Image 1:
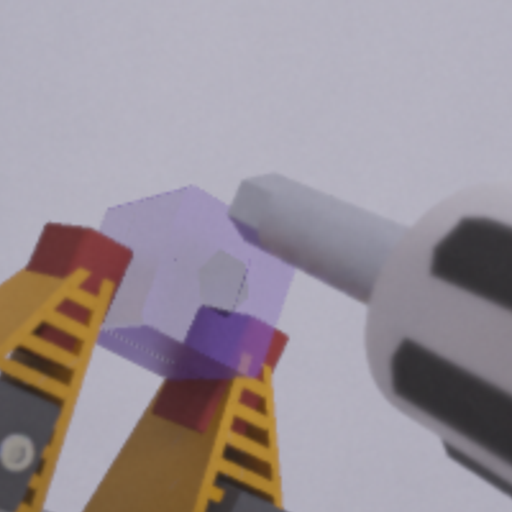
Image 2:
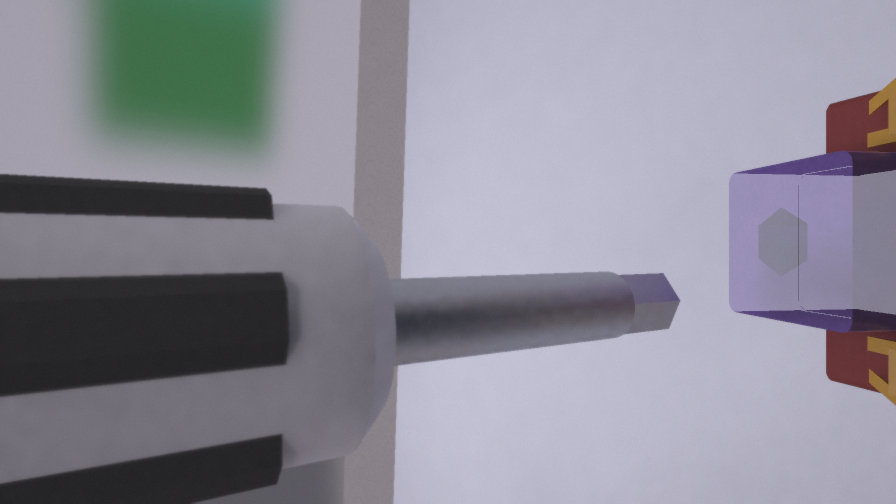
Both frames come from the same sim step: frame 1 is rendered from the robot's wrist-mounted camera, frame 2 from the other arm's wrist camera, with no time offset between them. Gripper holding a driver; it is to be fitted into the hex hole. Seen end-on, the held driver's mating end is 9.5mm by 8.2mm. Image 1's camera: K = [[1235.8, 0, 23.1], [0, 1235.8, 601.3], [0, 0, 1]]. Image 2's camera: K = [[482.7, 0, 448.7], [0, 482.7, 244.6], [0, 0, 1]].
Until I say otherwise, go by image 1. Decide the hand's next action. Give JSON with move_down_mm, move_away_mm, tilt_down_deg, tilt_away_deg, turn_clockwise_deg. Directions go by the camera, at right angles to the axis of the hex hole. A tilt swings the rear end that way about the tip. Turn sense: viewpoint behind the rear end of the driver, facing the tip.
{"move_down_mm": 9.7, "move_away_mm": 4.4, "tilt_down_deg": -18, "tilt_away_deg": 12, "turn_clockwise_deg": -23}
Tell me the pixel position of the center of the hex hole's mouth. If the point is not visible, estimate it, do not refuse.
[223, 283]
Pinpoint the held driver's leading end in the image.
[257, 206]
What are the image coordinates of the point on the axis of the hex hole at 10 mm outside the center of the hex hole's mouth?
[264, 278]
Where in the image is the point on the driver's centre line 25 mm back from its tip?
[352, 250]
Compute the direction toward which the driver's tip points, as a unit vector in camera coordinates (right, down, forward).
[-0.29, -0.48, 0.83]
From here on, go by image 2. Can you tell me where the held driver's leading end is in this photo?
[655, 300]
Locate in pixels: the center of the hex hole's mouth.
[781, 242]
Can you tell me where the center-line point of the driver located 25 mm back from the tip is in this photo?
[523, 311]
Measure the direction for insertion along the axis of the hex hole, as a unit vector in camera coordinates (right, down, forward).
[0.99, 0.00, 0.13]
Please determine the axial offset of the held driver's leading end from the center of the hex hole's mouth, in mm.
16.2 mm
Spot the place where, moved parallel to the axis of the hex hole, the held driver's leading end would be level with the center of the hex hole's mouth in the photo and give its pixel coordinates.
[751, 299]
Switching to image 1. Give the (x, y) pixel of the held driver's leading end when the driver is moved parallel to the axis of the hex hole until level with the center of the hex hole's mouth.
[190, 221]
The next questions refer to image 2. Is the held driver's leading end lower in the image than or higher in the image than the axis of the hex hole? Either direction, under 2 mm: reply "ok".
Lower
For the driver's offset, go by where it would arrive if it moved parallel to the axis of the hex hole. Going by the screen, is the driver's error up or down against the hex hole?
The error is down on the screen.
